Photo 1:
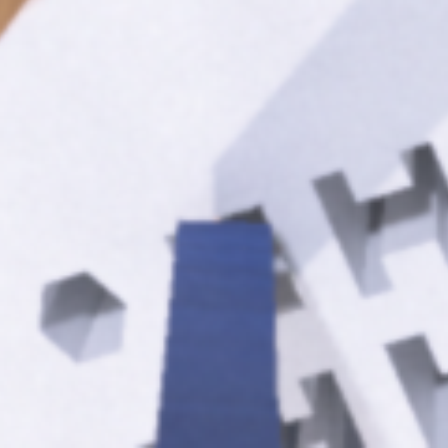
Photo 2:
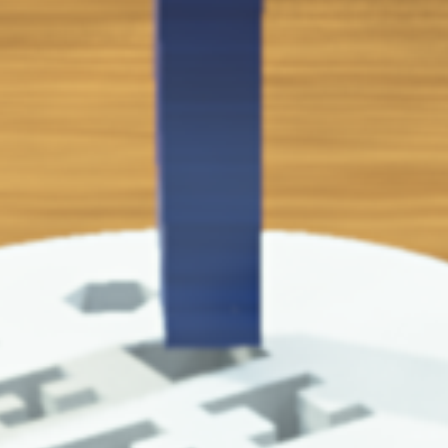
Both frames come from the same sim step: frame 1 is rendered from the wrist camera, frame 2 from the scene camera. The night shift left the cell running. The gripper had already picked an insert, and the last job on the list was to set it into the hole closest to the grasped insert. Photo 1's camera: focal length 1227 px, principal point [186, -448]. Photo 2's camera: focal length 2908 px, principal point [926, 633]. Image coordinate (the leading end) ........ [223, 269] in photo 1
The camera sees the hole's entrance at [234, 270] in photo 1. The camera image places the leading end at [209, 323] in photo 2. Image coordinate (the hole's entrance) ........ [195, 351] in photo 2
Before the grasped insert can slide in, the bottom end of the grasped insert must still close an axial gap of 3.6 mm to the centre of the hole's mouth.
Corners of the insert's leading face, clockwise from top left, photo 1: [177, 219], [272, 224], [269, 319], [174, 313]
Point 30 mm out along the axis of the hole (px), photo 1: [196, 429]
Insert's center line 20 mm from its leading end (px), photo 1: [220, 362]
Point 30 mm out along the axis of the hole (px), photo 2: [176, 153]
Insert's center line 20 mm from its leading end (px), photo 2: [208, 201]
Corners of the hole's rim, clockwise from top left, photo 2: [123, 347], [215, 322], [267, 354], [174, 380]
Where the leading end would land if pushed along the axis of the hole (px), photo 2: [212, 346]
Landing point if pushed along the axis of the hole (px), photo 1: [227, 253]
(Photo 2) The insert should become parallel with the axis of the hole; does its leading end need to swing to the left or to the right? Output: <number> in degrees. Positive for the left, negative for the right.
-4
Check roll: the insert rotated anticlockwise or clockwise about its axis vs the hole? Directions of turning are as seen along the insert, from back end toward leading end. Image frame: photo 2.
Clockwise
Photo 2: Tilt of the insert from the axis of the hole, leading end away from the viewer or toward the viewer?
Away
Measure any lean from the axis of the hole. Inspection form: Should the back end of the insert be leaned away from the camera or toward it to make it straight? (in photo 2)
The back end should be leaned 8° away from the camera.
